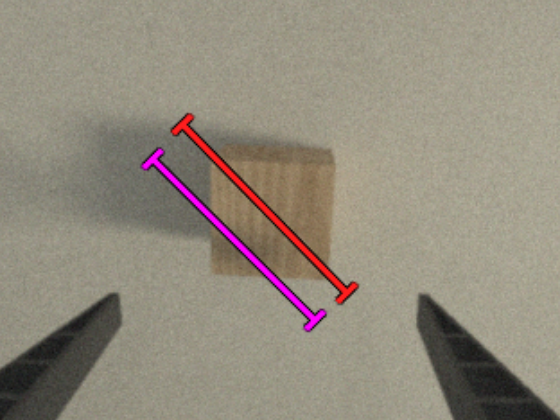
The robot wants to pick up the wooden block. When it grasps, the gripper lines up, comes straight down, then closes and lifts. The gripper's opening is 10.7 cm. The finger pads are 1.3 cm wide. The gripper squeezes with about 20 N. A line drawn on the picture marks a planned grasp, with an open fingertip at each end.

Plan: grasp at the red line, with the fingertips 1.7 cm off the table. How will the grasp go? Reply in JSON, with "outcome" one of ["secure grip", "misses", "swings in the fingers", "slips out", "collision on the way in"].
{"outcome": "secure grip"}
